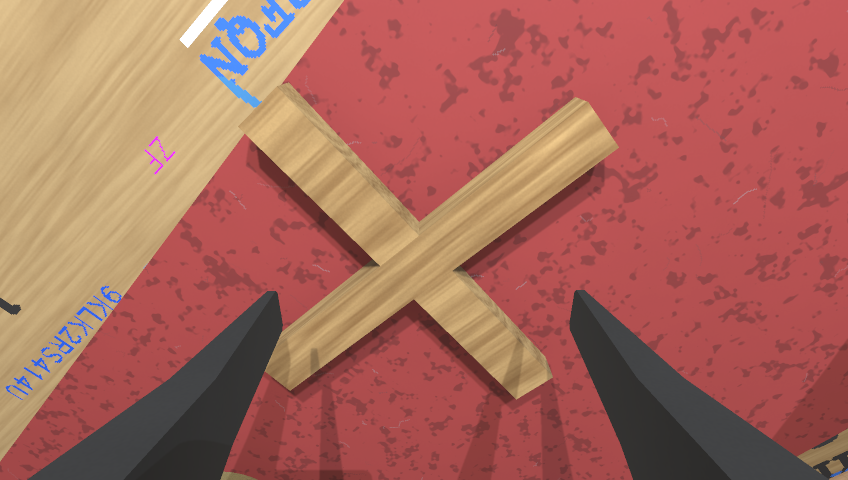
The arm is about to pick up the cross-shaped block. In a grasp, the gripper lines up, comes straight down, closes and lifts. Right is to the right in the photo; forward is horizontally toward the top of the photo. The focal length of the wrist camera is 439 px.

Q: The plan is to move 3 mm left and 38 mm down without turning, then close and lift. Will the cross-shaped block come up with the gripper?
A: Yes.

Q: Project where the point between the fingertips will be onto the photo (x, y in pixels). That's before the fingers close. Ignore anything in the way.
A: [419, 254]

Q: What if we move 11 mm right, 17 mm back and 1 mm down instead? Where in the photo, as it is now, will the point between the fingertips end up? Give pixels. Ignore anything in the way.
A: [457, 349]

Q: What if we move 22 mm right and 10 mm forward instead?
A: [495, 281]

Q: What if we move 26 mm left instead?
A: [343, 308]

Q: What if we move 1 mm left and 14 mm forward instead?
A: [422, 269]

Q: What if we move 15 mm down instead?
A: [425, 284]

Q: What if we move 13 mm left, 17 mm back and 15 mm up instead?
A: [383, 382]
